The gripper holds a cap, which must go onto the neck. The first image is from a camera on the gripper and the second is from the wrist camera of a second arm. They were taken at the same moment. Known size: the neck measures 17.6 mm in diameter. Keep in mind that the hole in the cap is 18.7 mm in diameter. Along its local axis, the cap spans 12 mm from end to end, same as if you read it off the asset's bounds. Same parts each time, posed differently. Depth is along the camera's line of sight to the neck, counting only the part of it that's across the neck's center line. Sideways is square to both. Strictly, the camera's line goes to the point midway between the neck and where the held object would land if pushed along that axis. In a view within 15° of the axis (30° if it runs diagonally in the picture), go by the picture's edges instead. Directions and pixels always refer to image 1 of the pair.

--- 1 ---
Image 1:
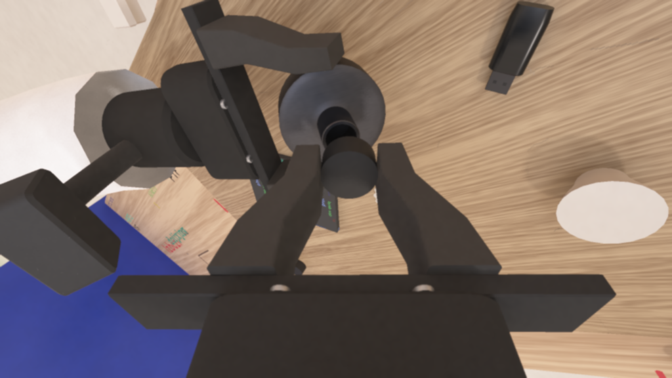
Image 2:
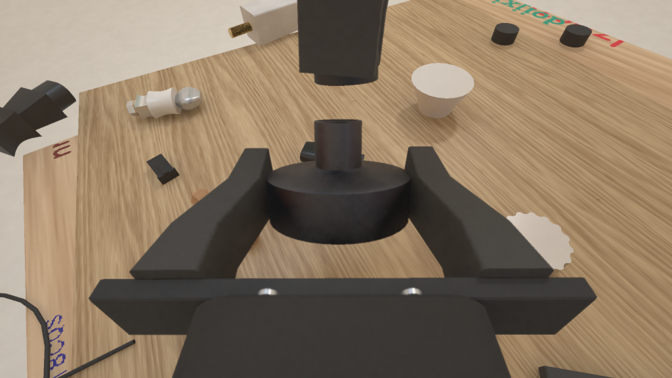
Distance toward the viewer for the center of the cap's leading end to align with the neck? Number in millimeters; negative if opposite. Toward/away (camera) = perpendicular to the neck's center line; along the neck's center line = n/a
+3.0

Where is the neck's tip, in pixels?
(341, 139)

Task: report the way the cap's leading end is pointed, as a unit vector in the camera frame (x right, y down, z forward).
[0.03, -0.60, 0.80]

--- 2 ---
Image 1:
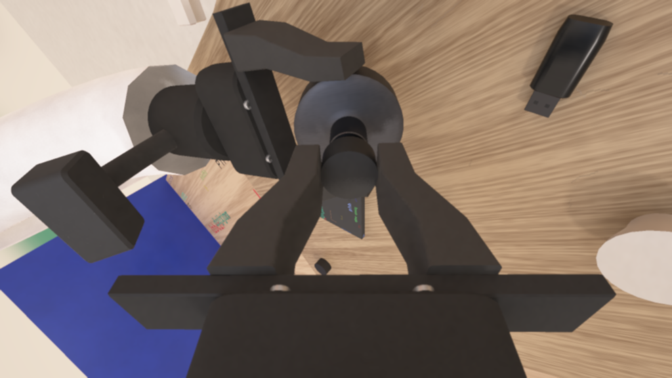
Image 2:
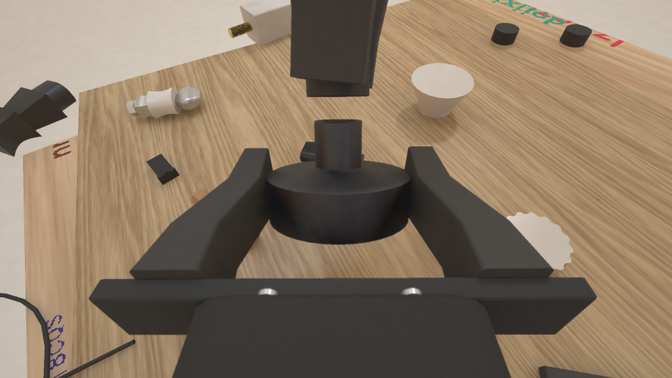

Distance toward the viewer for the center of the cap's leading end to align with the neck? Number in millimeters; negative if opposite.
0.0

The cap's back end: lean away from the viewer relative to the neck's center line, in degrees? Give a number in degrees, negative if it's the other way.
0

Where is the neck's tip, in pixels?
(348, 150)

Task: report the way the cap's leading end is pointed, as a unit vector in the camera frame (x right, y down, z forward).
[0.03, -0.60, 0.80]

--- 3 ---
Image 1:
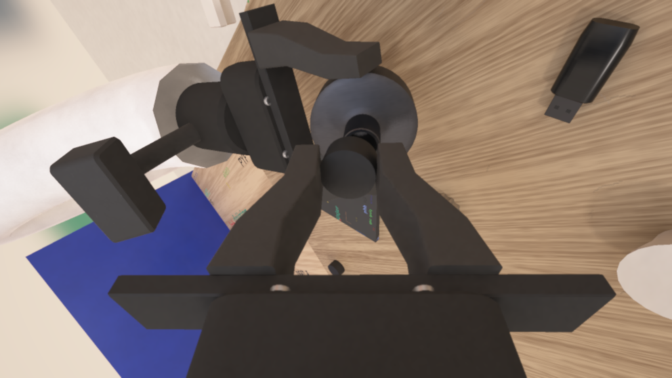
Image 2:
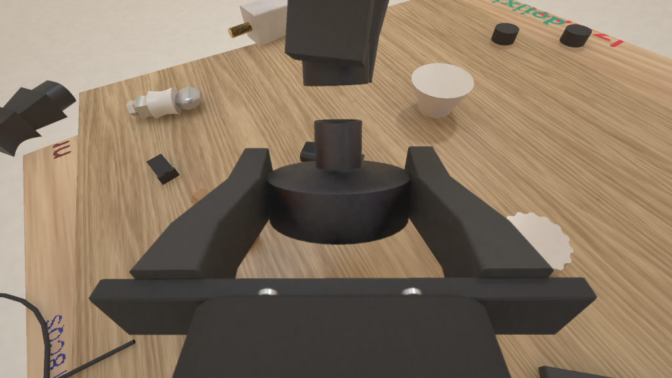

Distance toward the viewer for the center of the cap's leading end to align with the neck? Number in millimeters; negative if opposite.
+0.4

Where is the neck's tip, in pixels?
(361, 146)

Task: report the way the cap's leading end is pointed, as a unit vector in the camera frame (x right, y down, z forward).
[0.20, -0.57, 0.80]

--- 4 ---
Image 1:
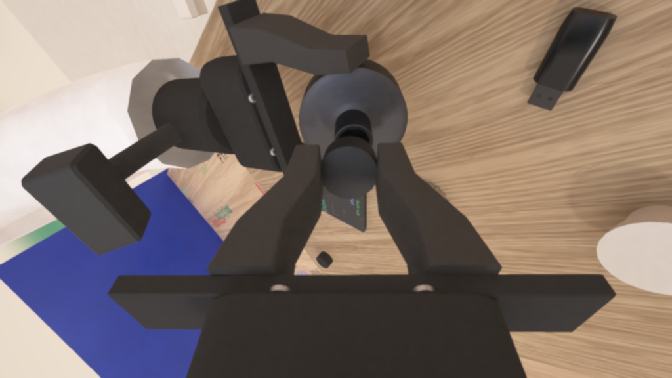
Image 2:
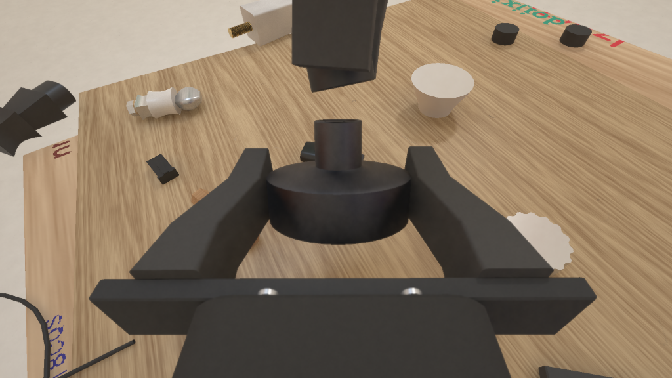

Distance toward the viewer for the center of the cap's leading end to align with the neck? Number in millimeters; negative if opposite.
+2.2

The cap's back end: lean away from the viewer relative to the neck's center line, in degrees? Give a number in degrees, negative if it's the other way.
-10

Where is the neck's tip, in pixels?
(353, 143)

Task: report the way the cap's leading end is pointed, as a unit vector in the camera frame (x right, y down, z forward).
[0.10, -0.47, 0.88]

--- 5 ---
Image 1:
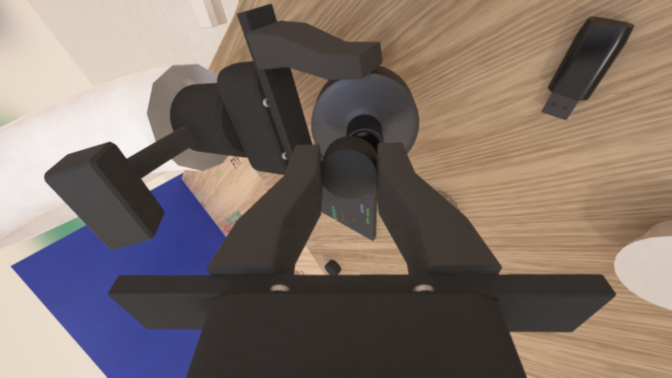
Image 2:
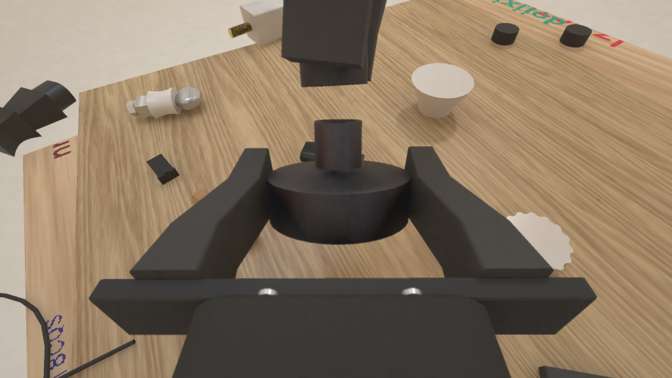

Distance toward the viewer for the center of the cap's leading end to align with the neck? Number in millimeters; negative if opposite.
0.0

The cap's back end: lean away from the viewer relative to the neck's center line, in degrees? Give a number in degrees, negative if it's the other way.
-1

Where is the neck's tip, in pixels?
(364, 147)

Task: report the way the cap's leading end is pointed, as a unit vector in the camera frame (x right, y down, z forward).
[0.14, -0.56, 0.82]
